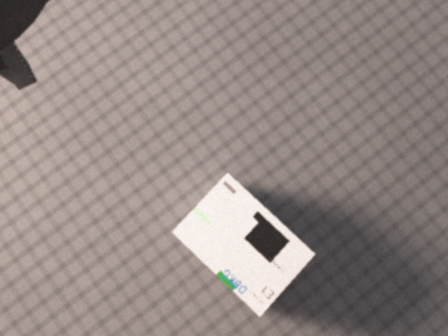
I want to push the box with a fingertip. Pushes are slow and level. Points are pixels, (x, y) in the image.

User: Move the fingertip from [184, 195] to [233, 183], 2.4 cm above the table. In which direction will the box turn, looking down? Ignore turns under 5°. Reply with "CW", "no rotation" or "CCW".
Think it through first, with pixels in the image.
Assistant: In the image, it goes mostly right.
The center of mass is at [243, 243].
The push's line passes above the center of mass.
Pushing right, above the center of mass, turns it clockwise.
Answer: CW
